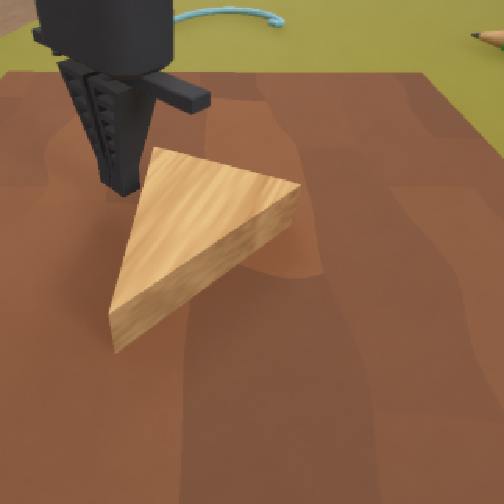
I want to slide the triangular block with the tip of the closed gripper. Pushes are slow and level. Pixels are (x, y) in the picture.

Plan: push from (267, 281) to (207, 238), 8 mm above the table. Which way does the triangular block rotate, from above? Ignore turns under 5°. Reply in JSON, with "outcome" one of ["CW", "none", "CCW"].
{"outcome": "none"}
